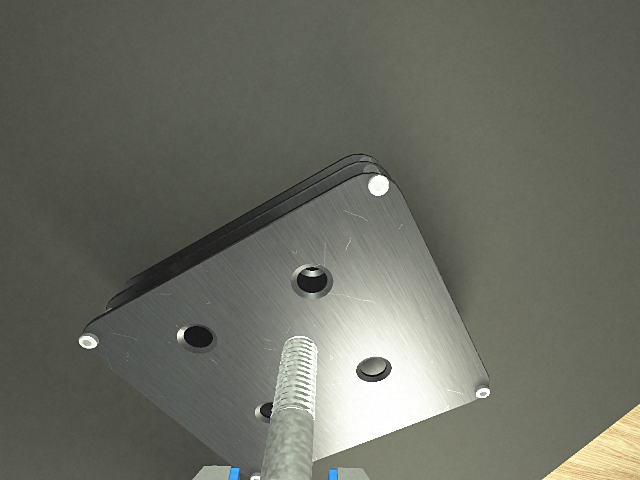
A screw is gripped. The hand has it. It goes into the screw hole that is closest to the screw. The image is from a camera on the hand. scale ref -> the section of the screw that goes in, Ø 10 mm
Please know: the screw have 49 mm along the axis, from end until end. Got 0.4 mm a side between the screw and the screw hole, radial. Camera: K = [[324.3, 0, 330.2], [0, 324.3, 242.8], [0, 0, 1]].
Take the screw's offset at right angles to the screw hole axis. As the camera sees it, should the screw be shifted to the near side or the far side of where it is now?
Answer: the near side
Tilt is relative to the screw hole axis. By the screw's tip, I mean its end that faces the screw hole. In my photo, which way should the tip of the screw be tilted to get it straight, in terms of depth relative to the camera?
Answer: Toward the camera
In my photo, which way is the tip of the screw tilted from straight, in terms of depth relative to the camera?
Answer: Away from the camera
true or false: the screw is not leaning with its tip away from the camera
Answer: false
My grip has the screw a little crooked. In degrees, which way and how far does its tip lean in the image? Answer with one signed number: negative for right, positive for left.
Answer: -2°
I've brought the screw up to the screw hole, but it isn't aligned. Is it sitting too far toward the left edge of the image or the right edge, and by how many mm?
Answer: The left edge, 3.0 mm
